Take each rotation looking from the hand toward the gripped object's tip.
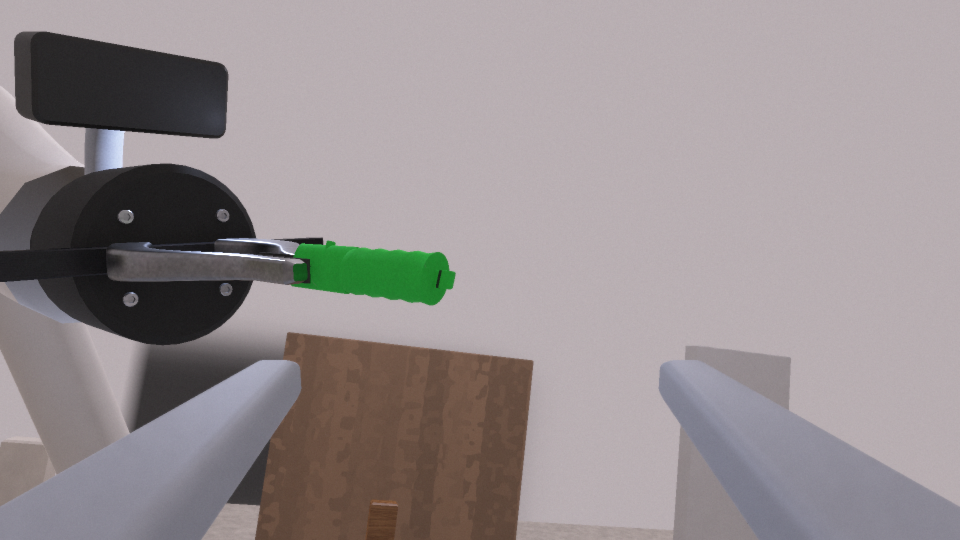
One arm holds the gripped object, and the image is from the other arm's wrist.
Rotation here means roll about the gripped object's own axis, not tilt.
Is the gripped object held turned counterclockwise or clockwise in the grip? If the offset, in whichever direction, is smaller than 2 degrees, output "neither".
Counterclockwise
